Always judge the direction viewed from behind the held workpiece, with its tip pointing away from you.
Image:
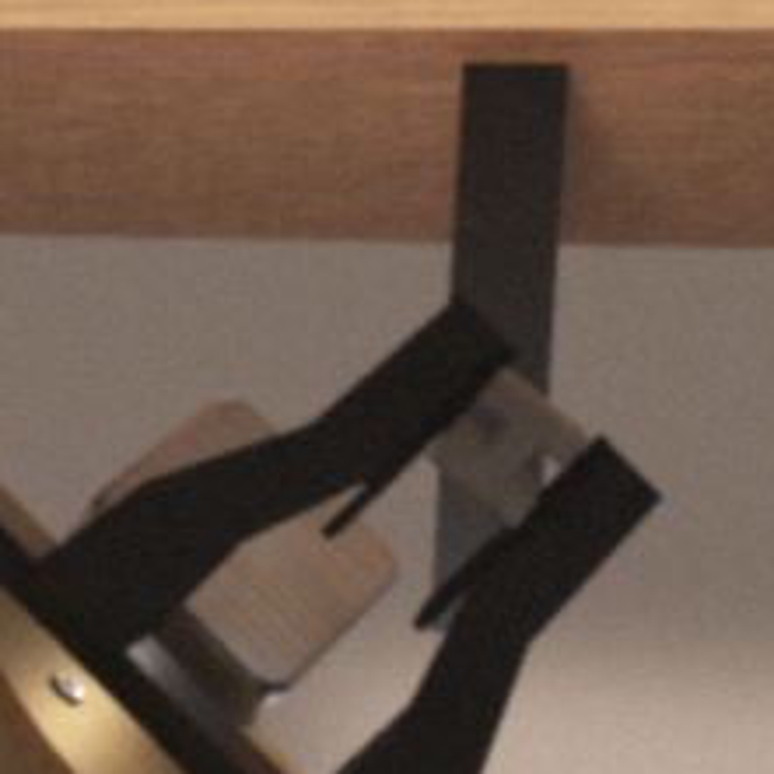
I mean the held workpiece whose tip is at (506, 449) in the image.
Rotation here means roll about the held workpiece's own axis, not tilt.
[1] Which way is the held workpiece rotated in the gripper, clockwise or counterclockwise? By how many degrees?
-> clockwise, 5 degrees

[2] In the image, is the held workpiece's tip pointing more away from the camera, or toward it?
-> toward
